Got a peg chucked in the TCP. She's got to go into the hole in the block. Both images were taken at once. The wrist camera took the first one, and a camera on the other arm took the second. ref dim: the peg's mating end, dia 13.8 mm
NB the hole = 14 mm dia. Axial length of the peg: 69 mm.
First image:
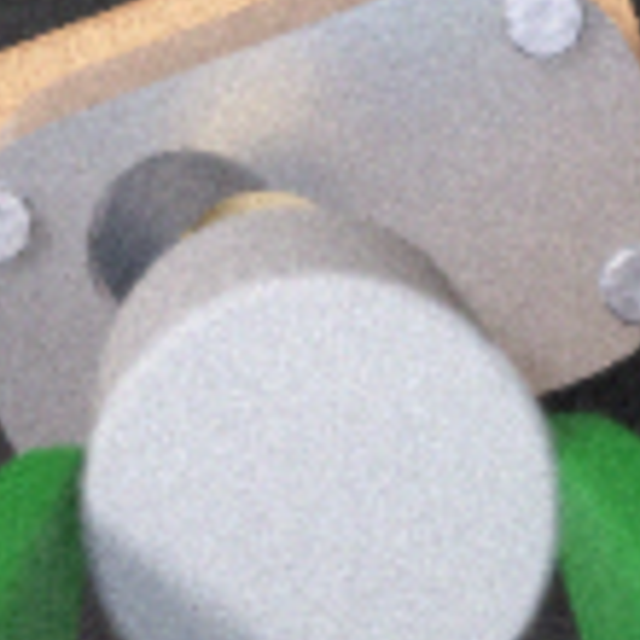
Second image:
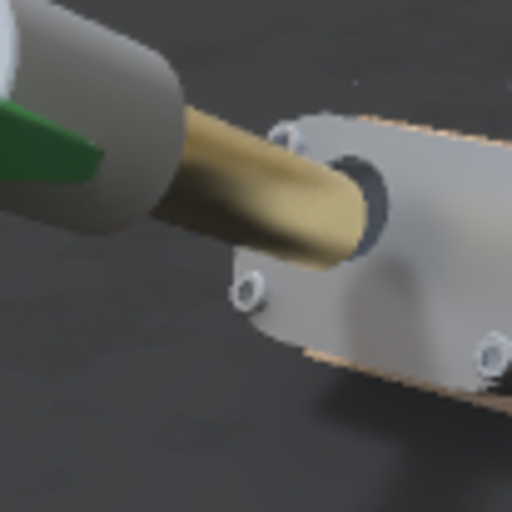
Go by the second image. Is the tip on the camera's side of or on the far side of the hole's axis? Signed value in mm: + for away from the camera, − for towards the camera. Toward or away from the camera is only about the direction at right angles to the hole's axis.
-5.4
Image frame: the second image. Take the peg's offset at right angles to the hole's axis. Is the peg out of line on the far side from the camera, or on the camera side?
On the camera side, 5.4 mm.
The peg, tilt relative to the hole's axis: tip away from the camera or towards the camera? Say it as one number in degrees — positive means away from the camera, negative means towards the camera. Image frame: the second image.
+3.5
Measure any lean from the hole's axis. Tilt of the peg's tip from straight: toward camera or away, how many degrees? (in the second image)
Away, 3.5°
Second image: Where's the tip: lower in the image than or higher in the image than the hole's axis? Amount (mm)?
2.1 mm lower
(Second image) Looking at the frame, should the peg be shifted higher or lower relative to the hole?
Higher
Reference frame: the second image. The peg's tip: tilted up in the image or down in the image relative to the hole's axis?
down
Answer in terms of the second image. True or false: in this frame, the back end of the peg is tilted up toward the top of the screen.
True
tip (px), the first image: [265, 286]
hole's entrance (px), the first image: [188, 250]
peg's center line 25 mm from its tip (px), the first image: [280, 347]
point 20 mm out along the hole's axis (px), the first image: [181, 315]
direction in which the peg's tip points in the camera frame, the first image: [0.00, -0.07, 1.00]
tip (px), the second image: [322, 220]
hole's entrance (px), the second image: [344, 210]
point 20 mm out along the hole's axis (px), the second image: [250, 185]
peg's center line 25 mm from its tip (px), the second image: [205, 176]
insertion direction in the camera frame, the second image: [0.51, 0.11, 0.86]
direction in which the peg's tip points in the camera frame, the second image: [0.44, 0.16, 0.89]
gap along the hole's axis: 10.6 mm
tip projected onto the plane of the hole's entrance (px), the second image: [370, 233]
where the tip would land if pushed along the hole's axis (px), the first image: [265, 252]
